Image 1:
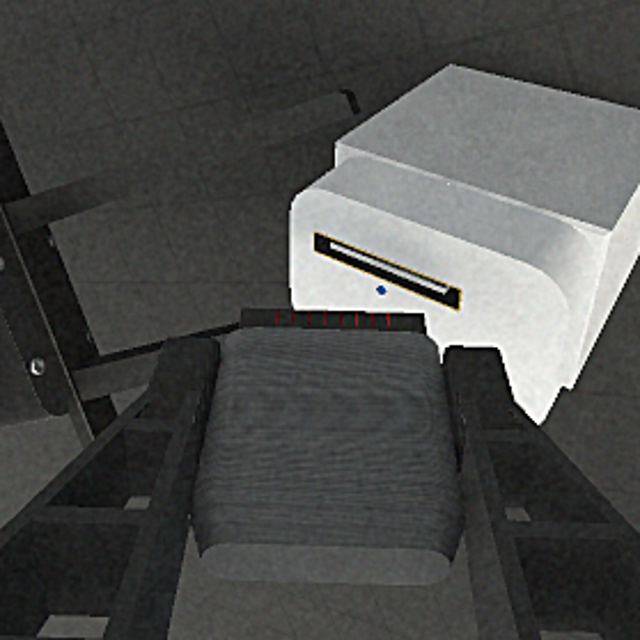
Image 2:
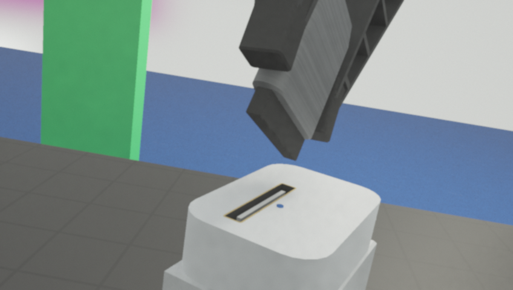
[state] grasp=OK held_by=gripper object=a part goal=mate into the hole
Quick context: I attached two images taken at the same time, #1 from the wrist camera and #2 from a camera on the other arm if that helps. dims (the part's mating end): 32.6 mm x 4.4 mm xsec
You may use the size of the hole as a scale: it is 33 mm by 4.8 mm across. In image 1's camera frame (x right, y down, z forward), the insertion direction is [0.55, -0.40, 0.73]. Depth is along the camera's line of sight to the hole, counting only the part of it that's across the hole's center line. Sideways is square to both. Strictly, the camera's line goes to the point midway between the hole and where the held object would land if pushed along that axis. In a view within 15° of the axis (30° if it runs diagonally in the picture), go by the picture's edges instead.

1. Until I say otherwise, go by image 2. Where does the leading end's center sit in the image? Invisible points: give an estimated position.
[273, 139]

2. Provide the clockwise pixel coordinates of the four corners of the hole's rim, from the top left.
[224, 216], [282, 183], [295, 188], [240, 222]

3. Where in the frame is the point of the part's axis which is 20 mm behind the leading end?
[300, 75]

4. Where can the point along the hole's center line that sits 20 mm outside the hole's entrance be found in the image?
[275, 132]

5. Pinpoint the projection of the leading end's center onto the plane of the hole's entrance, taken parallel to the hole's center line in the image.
[263, 200]

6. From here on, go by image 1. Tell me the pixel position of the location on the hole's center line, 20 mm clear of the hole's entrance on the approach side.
[326, 325]

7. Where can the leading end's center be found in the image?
[332, 318]

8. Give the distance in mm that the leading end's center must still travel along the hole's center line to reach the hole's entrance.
18.0 mm

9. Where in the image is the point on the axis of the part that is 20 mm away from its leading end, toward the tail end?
[330, 405]

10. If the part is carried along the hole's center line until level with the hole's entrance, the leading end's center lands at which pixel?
[383, 268]

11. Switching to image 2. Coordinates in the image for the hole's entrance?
[263, 200]

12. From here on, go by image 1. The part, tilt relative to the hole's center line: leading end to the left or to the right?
Left

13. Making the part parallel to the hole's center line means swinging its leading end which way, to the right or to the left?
Right

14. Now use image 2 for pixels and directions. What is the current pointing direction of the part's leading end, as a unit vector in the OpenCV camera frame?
[-0.39, 0.90, -0.22]

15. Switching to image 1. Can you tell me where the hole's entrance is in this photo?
[383, 269]

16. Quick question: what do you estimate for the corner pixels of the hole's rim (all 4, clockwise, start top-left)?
[314, 231], [460, 290], [458, 310], [314, 250]

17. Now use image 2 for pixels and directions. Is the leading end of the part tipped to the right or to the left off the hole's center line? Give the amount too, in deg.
13 degrees left

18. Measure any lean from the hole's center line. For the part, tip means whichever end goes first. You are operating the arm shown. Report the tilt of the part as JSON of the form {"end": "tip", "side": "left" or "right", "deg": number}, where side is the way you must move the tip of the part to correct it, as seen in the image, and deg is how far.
{"end": "tip", "side": "right", "deg": 13}
